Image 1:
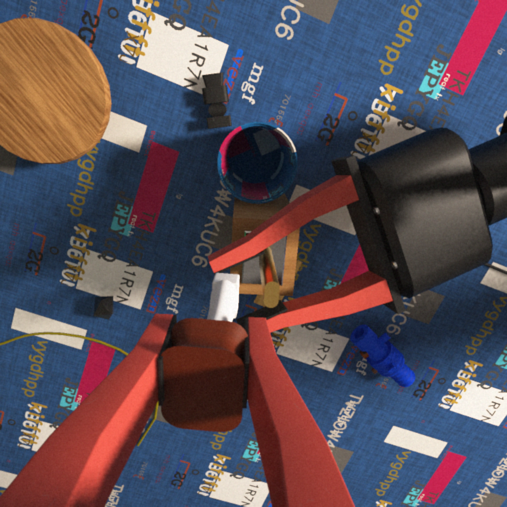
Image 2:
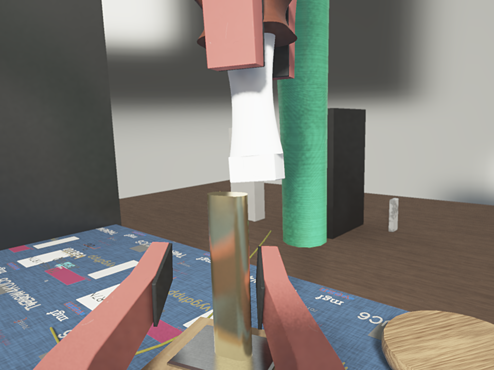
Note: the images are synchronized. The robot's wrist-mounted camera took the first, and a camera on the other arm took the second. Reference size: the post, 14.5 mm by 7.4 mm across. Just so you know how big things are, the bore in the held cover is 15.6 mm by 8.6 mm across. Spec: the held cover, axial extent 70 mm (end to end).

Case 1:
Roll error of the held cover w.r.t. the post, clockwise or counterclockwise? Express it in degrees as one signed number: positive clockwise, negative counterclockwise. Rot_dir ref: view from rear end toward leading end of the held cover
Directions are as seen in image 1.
-1
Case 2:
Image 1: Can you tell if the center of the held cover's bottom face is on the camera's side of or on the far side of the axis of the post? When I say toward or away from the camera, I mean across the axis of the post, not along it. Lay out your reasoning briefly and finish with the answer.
Image 1: leading end at [226, 290], post at [271, 294]
Image 2: leading end at [257, 180], post at [227, 193]
Let g be the gap along the axis, d the offset away from image 1's camera, and s the offset to the right in image 1
s ≈ -22.2 mm
In image 1 it looks -5.8 mm out along the axis: 0.42 g + 0.9 d + 0.12 s = -5.8
In image 2 it looks 4.6 mm out along the axis: 0.98 g + 0.07 d - 0.16 s = 4.6
Solving: g = 1.4 mm, d = -4.1 mm
So: camera's side
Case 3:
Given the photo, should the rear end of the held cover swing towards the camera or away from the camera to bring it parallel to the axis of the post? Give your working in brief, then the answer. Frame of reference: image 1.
If it were straight, the held cover would be seen about 24° from end-on
It's seen about 29° from end-on
Its rear end leans 29 - 24 = 5° away from the camera, so its leading end points towards the camera
So: towards
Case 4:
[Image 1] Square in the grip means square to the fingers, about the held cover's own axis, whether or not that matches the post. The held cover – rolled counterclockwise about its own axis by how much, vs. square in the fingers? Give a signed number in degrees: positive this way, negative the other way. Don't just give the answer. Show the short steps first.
Across its leading end, its midline runs from [215, 289] to [238, 291]
Square in the fingers, that would run from [215, 289] to [238, 291]
So it's rolled about 0°
So: 0
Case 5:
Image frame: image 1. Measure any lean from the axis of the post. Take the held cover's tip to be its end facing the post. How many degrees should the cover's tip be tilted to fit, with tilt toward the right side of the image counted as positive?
-5°
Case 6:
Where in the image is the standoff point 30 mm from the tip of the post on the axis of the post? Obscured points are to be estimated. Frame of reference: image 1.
[276, 323]
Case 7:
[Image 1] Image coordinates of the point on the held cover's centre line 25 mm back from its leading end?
[220, 317]
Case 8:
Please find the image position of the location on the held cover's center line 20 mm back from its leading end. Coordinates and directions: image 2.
[254, 129]
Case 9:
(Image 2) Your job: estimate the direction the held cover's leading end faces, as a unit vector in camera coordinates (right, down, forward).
[0.07, 1.00, 0.05]
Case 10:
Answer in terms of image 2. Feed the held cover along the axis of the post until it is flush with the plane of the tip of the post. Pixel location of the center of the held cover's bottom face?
[258, 184]
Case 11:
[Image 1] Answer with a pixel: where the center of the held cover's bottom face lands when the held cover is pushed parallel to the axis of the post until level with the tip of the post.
[226, 289]
